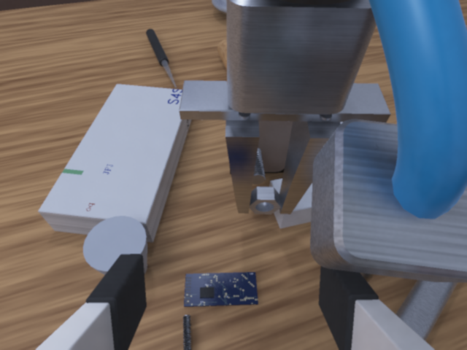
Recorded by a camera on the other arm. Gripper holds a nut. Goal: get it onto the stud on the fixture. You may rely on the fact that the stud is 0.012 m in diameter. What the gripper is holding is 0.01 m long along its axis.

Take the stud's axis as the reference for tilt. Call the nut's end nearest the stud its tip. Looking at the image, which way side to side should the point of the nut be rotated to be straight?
Left
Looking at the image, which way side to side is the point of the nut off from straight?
Right
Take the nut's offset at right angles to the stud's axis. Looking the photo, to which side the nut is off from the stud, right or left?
Right
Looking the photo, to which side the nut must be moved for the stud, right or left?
Left
